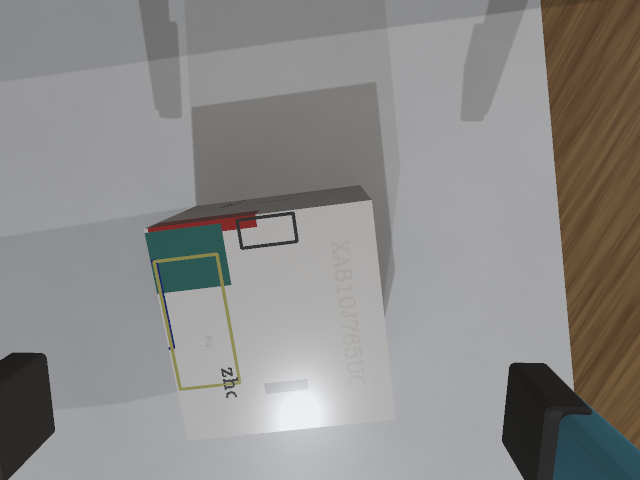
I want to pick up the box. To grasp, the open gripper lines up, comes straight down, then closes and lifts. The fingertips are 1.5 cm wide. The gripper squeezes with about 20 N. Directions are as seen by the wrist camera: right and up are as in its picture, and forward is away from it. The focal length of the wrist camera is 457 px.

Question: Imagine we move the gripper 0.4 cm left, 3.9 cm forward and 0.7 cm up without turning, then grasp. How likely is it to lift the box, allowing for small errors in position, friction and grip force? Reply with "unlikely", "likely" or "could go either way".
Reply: unlikely

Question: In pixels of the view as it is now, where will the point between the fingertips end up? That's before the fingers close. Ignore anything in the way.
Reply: (273, 326)

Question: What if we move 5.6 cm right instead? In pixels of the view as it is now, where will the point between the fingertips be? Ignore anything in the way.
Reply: (558, 398)

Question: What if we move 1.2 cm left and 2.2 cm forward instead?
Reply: (238, 366)
